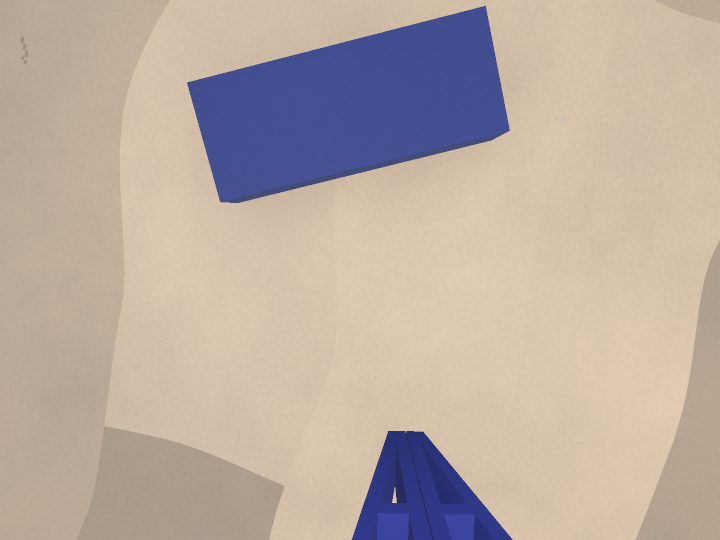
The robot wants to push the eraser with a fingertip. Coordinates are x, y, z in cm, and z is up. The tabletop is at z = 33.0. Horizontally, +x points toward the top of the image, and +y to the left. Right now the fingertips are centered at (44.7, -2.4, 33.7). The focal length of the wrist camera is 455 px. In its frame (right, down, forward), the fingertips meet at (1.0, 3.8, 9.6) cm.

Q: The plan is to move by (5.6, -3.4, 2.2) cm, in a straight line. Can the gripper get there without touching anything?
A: Yes
